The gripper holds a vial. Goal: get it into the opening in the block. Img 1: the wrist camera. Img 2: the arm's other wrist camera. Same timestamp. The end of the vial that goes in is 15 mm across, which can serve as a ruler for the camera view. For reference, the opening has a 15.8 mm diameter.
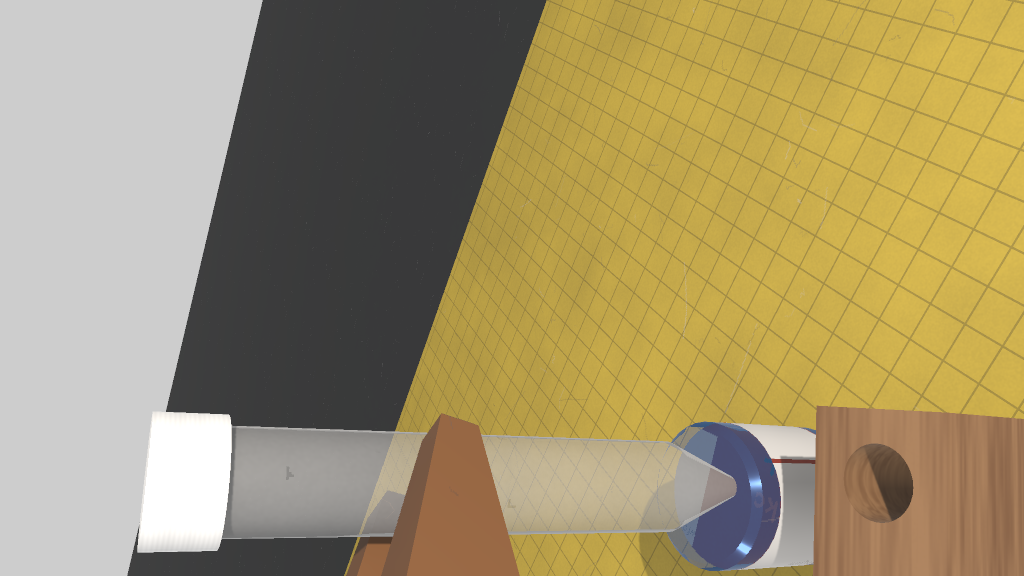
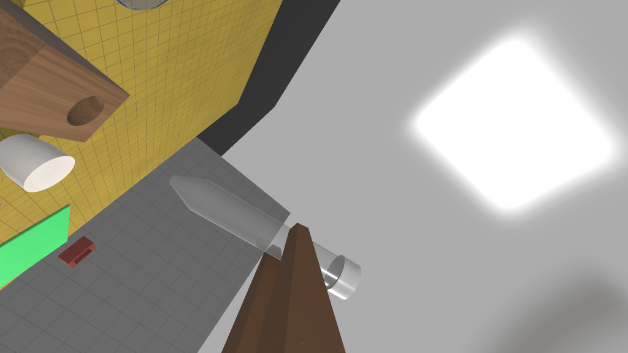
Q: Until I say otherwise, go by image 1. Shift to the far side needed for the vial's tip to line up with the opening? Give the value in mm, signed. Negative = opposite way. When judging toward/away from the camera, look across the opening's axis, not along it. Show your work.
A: Image 1: tip at (729, 486), opening at (877, 482)
Image 2: tip at (171, 178), opening at (86, 111)
Let g be the gap along the axis, d the offset away from image 1's camera, and s the offset downward in image 1
s ≈ 0.9 mm
In image 1 it looks 23.9 mm out along the axis: 0.57 g + 0.82 d = 23.9
In image 2 it looks 36.8 mm out along the axis: 0.87 g - 0.15 d - 0.47 s = 36.8
Solving: g = 42.7 mm, d = -0.5 mm
Answer: 0.5

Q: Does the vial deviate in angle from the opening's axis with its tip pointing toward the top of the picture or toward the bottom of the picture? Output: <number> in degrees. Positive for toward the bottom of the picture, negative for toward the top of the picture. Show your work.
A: Tip at (729, 486)
50 mm back along its center line: (464, 483)
If it were straight, that would be at (484, 486)
The difference has a component of 1.8 px toward the top of the picture
At about 6.9 px/mm, that's 1.8 / 6.9 = 0.3 mm
Its back end leans asin(0.3 / 50) = 0° that way
Answer: 0

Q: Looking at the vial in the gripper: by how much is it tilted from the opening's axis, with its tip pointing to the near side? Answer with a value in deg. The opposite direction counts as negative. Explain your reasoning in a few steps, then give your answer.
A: Tip at (729, 486)
50 mm back along its center line: (464, 483)
If it were straight, that would be at (484, 486)
The difference has a component of 22.8 px to the far side
At about 3.31 px/mm, that's 22.8 / 3.31 = 6.9 mm
Its back end leans asin(6.9 / 50) = 8° that way, so its tip points to the near side
Answer: 8
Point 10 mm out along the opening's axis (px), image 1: (845, 482)
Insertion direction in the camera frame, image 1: [0.85, 0.13, 0.52]
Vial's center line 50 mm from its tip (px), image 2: (271, 235)
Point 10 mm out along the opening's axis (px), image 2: (108, 127)
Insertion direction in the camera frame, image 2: [-0.75, -0.64, -0.16]
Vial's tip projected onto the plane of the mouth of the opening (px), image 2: (84, 111)
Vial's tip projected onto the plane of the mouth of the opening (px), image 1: (879, 487)
